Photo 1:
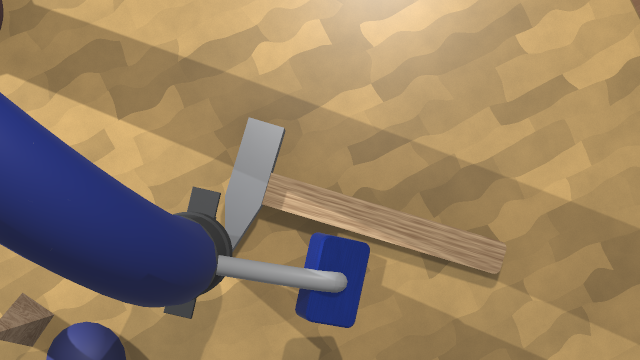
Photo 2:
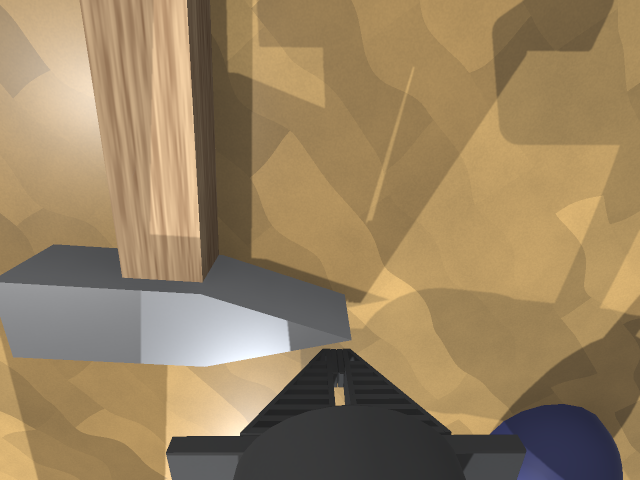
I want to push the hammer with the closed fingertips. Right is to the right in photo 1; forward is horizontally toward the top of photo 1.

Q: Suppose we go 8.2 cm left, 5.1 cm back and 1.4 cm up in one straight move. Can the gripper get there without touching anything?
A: Yes
